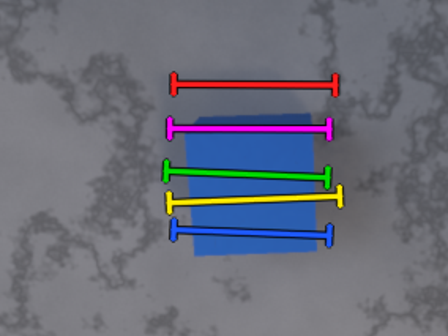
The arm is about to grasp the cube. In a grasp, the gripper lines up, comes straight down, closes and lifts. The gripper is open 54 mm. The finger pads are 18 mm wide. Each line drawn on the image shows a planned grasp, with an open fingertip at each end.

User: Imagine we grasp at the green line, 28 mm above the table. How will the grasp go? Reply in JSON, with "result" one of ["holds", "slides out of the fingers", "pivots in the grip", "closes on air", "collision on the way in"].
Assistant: {"result": "holds"}
